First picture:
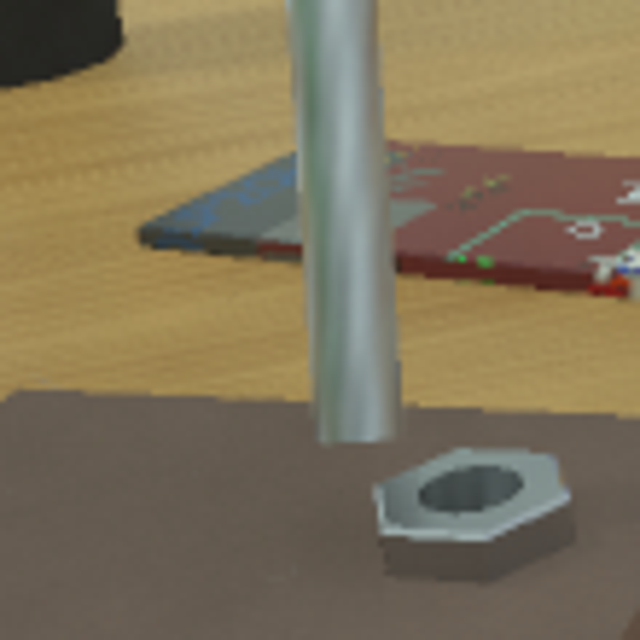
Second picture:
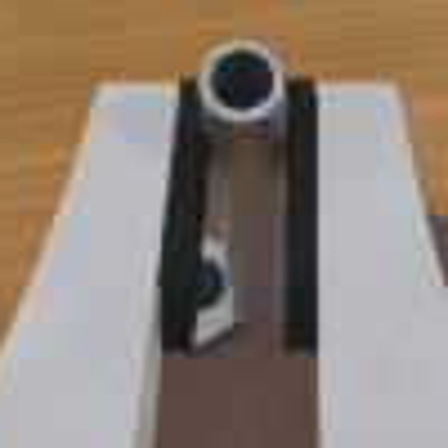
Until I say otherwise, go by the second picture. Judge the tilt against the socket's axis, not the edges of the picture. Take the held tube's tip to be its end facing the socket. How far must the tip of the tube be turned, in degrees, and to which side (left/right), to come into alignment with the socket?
3 degrees, left
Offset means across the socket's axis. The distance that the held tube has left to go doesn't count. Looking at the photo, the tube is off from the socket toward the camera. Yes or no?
Yes
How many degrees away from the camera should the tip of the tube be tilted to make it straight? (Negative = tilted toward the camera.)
-19°
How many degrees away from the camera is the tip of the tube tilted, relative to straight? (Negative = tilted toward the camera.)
19°
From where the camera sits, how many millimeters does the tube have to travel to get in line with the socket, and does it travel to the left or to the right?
7.6 mm, to the left
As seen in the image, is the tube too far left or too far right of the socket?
Too far right
